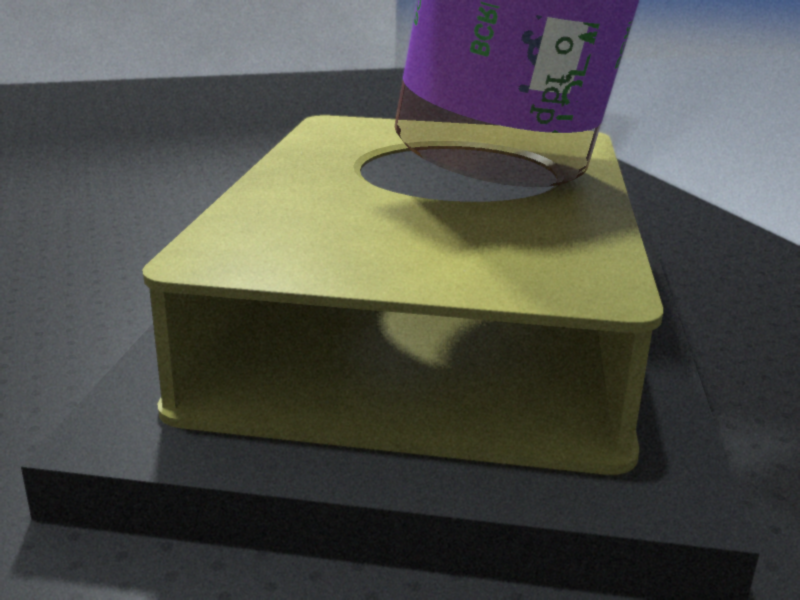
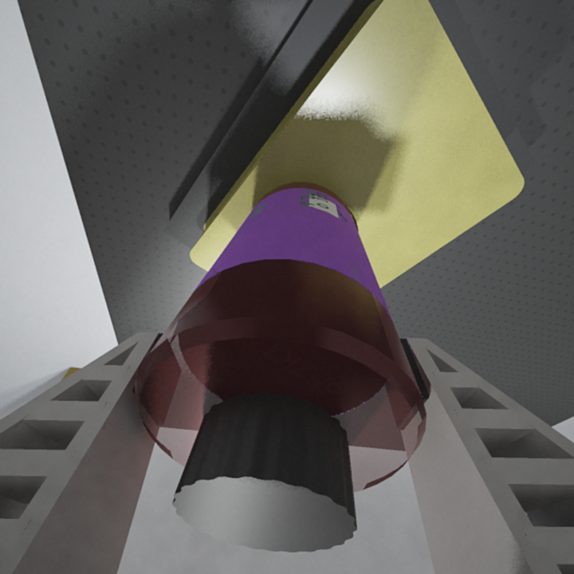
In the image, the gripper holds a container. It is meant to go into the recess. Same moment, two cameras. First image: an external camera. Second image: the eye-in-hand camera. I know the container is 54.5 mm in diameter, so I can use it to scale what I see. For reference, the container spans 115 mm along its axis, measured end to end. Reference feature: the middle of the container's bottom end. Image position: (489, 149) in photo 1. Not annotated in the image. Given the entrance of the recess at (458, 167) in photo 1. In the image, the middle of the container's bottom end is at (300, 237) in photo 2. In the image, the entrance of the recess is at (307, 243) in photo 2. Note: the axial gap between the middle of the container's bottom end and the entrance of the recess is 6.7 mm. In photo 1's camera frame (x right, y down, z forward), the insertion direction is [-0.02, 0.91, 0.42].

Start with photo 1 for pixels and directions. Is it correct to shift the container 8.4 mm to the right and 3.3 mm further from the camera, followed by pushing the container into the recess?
Not yet. That move goes the wrong way. Tilt the container's tail end 9° to the left and 4° further from the camera, pivoting on its leading end. Shift the container 8.4 mm to the left and 3.3 mm further from the camera. Then push it straight in.
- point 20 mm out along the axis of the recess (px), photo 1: (462, 97)
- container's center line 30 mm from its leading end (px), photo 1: (515, 41)
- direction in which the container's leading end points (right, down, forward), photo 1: [-0.17, 0.86, 0.48]
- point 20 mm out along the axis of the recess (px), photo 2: (309, 264)
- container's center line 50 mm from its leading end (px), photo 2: (293, 288)
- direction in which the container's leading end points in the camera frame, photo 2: [0.09, -0.53, 0.85]
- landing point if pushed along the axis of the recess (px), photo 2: (300, 230)
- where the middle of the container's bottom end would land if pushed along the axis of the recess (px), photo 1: (487, 172)

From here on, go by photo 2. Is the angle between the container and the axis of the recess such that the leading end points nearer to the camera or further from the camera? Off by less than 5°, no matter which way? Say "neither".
further

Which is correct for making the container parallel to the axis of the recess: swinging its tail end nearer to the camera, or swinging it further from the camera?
further
